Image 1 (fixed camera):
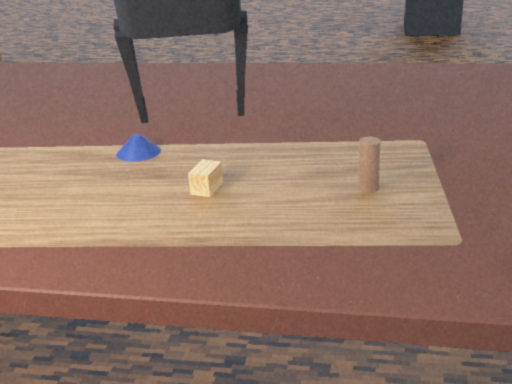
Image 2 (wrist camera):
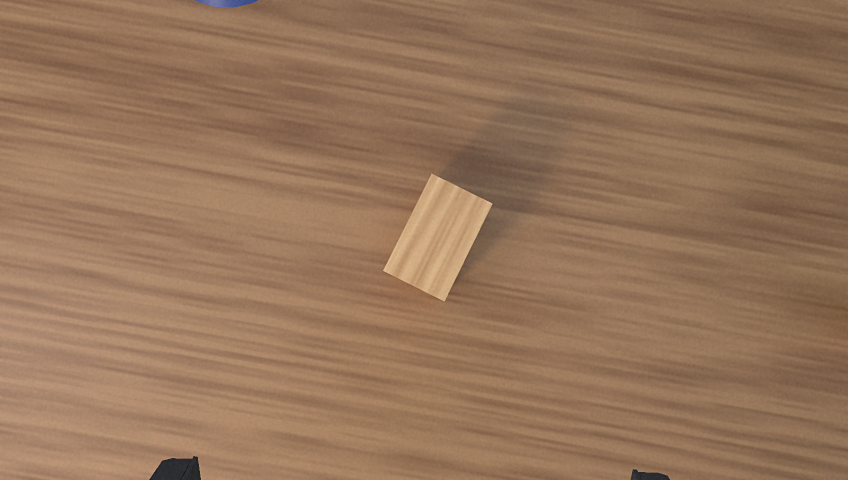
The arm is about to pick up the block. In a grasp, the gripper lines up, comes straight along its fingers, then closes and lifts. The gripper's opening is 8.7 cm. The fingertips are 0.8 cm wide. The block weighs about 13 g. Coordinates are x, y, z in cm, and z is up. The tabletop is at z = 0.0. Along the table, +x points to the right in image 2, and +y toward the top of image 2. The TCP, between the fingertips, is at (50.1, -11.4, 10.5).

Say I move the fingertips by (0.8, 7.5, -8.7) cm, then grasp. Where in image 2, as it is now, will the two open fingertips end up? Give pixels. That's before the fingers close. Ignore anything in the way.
(317, 171) and (562, 179)

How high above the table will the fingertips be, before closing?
1.8 cm

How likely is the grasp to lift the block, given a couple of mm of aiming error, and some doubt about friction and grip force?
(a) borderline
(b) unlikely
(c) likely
a
